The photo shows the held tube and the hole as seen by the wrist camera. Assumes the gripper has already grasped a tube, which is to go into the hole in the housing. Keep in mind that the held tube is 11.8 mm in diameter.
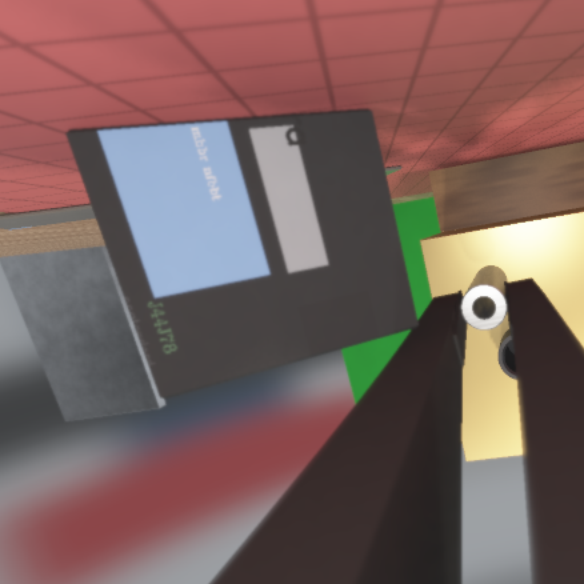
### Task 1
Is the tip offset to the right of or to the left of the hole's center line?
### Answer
left
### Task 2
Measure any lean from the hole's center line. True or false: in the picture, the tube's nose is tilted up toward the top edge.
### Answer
False
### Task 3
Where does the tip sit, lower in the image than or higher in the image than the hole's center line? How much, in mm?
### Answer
higher, 28.9 mm
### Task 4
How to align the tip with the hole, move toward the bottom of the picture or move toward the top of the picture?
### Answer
down
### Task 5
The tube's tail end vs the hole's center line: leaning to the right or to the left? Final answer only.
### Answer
right
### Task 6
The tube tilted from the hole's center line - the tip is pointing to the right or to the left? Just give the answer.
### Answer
left
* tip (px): [491, 281]
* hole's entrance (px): [523, 356]
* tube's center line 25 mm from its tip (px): [488, 291]
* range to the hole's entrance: 19.0 cm
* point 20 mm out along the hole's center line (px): [521, 374]
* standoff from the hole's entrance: 2.5 mm
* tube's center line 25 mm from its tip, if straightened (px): [483, 294]
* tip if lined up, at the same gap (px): [522, 358]
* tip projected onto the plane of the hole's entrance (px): [491, 280]
